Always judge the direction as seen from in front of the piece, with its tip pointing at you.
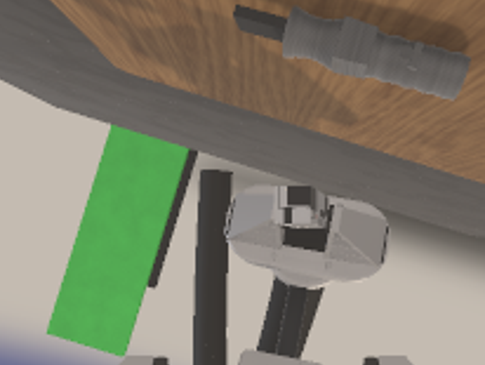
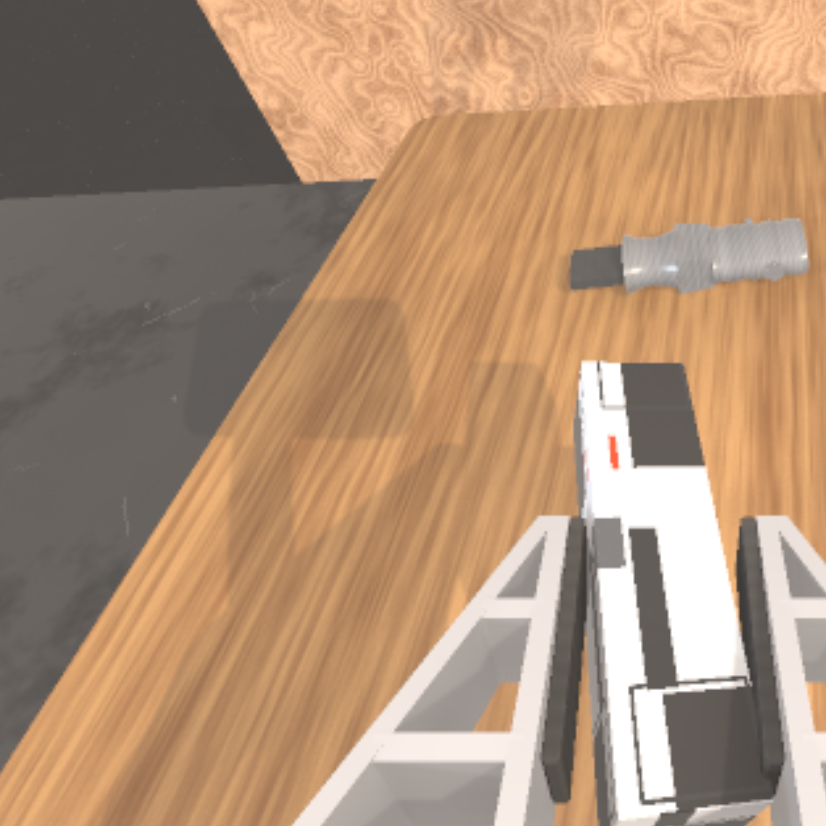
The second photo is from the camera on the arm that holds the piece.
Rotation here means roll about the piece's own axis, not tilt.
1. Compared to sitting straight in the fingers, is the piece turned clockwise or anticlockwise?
Anticlockwise
